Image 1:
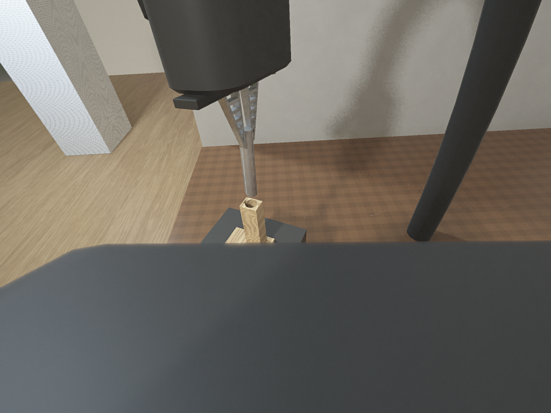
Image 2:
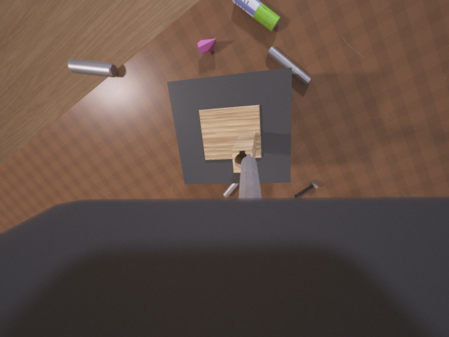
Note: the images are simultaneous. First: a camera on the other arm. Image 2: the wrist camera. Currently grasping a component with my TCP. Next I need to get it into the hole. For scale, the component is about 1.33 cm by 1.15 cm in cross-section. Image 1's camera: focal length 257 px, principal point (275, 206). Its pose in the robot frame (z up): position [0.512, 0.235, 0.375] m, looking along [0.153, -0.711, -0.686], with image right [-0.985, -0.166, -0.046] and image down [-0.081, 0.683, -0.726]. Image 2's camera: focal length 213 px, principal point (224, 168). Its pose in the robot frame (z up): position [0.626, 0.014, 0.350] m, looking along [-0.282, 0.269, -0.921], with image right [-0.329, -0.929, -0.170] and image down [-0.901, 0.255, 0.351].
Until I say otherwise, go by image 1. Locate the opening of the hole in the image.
(251, 203)
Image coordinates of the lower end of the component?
(251, 194)
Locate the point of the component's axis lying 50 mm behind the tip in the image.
(247, 150)
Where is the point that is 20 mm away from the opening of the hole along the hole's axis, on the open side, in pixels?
(248, 188)
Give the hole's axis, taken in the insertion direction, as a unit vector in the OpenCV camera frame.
[0.05, 0.73, 0.69]
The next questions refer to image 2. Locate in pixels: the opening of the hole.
(242, 161)
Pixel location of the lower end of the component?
(248, 163)
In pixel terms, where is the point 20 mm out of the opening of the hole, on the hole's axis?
(240, 170)
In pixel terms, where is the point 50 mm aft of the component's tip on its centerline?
(250, 194)
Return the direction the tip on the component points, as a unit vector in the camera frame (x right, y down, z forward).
[0.09, -0.35, 0.93]
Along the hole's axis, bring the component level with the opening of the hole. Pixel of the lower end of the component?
(249, 159)
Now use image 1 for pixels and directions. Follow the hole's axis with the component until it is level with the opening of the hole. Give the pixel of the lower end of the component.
(252, 200)
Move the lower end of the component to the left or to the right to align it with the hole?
Left
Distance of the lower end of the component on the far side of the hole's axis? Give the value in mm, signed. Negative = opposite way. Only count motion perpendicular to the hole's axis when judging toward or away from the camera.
5
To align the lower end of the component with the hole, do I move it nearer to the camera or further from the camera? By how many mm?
Nearer, 5 mm
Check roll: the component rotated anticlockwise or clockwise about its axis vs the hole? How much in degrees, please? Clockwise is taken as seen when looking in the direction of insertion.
Clockwise, 1.7 degrees
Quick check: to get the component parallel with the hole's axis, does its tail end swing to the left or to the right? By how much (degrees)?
Left, 2.4 degrees
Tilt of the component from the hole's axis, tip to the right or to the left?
Left
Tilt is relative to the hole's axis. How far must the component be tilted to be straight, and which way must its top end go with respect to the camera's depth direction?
3.7 degrees, top end toward the camera
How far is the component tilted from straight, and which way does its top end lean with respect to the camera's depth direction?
3.7 degrees, top end away from the camera
